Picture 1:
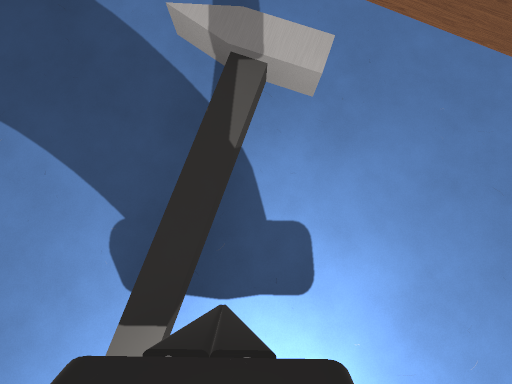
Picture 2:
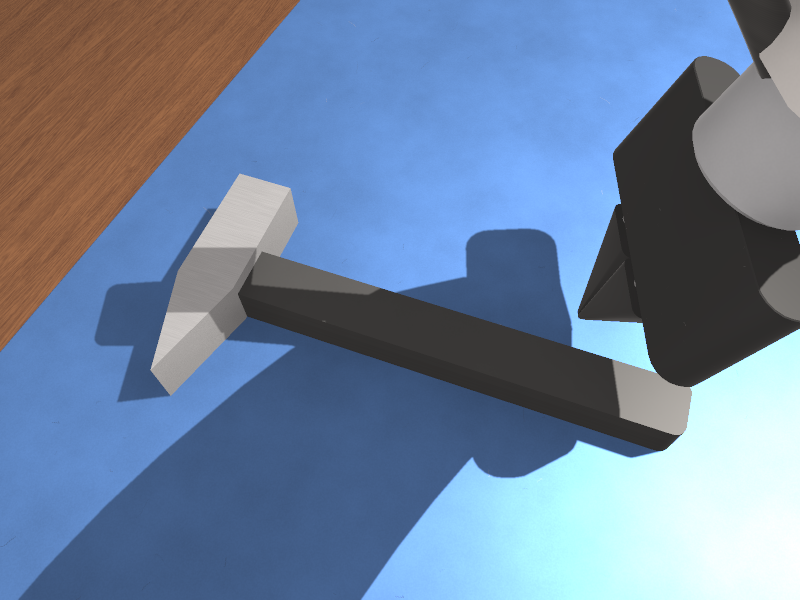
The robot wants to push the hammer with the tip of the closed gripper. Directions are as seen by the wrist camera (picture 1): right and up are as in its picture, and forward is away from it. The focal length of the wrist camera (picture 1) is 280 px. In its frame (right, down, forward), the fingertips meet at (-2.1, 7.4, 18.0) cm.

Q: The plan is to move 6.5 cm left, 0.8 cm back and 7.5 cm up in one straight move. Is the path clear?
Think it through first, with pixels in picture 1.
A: Path of the gripper's tip: (223, 307) to (116, 190)
Height above the table: 0.8 cm to 2.9 cm
After 2.5 cm, a finger hits the hammer at (183, 280).
Answer: No

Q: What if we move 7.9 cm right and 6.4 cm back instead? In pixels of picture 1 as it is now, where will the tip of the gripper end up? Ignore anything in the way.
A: (395, 370)

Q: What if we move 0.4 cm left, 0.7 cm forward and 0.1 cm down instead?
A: (218, 304)
